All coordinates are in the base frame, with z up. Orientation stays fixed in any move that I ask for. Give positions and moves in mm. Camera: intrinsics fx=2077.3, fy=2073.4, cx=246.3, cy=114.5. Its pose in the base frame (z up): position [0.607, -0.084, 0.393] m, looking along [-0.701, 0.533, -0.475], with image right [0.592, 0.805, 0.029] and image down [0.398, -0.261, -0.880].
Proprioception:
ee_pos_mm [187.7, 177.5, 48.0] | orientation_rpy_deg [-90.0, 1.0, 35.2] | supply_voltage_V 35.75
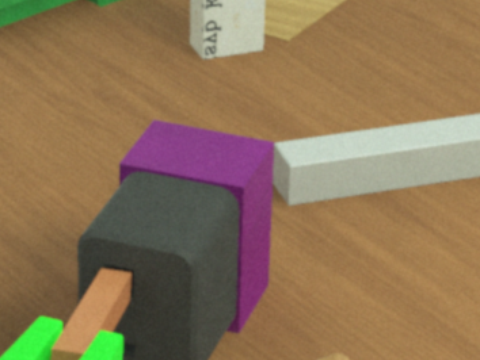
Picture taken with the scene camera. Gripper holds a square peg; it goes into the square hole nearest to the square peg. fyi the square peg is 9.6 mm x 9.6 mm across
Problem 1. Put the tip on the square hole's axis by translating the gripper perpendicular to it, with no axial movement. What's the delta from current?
[0.1, 0.1, 0.0]
